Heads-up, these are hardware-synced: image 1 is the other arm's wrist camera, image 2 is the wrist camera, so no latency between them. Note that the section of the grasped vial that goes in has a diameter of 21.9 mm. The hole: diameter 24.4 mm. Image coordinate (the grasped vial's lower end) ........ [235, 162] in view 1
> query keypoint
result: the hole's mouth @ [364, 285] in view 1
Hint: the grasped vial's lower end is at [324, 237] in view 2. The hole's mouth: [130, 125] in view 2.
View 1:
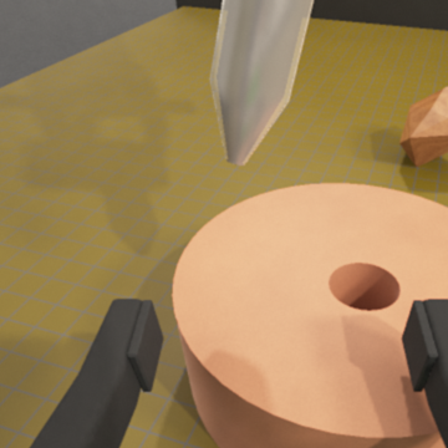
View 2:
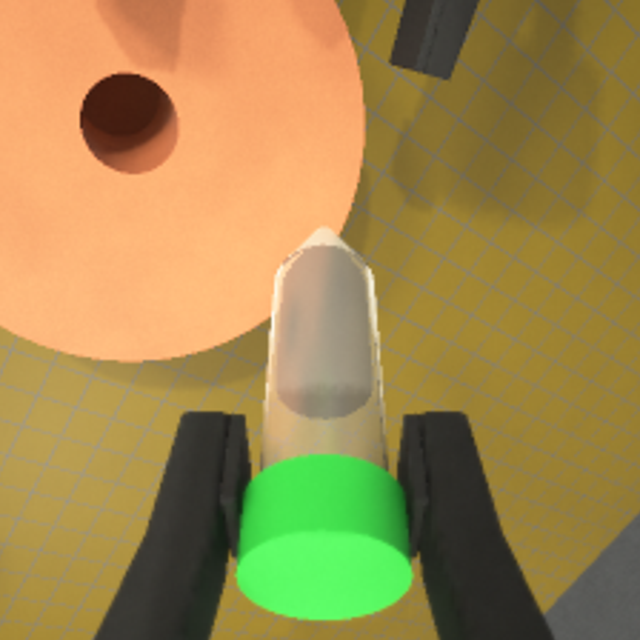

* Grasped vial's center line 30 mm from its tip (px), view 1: [258, 47]
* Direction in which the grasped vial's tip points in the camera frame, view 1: [-0.25, 0.86, 0.45]
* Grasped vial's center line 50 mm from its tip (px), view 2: [324, 384]
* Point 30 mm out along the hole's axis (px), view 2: [143, 157]
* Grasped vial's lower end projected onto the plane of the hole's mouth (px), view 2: [280, 186]
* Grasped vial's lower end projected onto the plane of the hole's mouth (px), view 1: [241, 269]
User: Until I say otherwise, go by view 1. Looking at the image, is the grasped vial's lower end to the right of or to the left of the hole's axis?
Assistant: Left
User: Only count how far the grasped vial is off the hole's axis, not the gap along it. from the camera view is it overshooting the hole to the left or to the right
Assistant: to the left
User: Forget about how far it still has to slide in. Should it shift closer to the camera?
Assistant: Yes
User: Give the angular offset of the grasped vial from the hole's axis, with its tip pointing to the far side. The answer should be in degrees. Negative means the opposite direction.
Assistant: -17.3
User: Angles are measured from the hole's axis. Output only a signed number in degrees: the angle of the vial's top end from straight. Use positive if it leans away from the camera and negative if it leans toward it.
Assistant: 17.3
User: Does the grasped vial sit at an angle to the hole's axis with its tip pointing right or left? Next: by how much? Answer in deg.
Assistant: Left, 12.5°
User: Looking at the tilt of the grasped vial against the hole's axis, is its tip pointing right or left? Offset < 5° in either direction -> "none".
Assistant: Left
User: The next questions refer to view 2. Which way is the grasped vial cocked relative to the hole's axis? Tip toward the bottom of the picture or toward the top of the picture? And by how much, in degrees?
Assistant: Up, 11.5°
